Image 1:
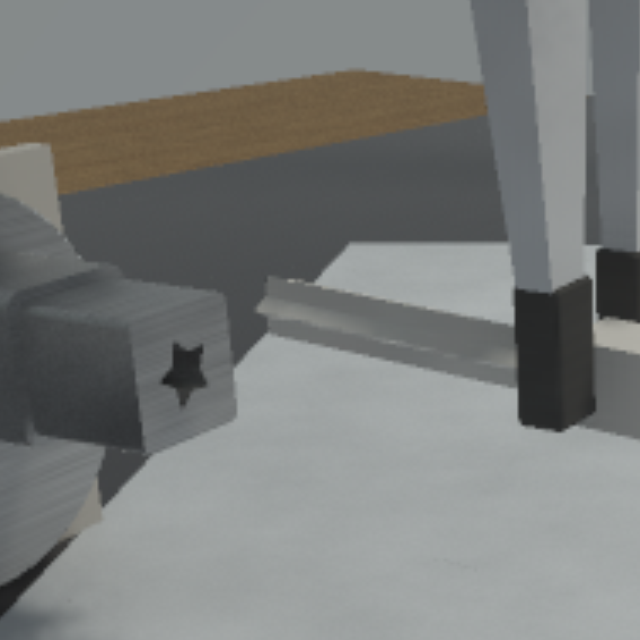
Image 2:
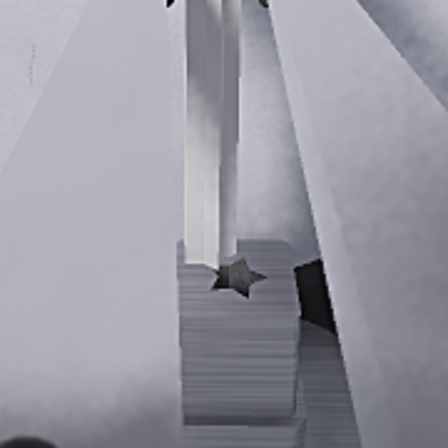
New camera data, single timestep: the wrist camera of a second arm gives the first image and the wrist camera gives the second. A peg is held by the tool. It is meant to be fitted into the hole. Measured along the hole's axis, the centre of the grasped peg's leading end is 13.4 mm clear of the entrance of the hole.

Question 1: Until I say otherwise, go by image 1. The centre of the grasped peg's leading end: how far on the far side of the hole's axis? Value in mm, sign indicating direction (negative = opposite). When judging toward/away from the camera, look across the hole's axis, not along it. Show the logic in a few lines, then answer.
Image 1: tip at (272, 302), hole at (185, 372)
Image 2: tip at (207, 256), hole at (236, 276)
Let g be the gap along the axis, d the offset away from image 1's camera, and s the offset downward in image 1
s ≈ -12.7 mm
In image 1 it looks 11.2 mm out along the axis: 0.76 g + 0.65 d + 0.02 s = 11.2
In image 2 it looks -5.0 mm across the axis (right is positive): -0.97 d + 0.25 s = -5.0
Solving: g = 13.5 mm, d = 1.9 mm
So: 1.9
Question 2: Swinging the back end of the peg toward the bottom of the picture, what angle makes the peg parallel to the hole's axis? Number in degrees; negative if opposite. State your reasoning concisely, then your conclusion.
Tip at (272, 302)
50 mm back along its center line: (552, 362)
If it were straight, that would be at (552, 340)
The difference has a component of 21.0 px toward the bottom of the picture
At about 6.95 px/mm, that's 21.0 / 6.95 = 3.0 mm
Its back end leans asin(3.0 / 50) = 3° that way, so its tip points toward the top of the picture
So: -3
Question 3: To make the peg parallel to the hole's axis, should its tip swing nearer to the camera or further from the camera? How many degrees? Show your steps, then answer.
If it were straight, the peg would be seen about 52° from end-on
It's seen about 53° from end-on
Its back end leans 53 - 52 = 1° further from the camera, so its tip points nearer to the camera
So: Further, 1°
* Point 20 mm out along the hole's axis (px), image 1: (289, 389)
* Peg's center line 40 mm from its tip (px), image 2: (210, 42)
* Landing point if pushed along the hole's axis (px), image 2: (206, 320)
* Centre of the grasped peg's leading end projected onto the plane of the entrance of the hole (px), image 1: (202, 292)
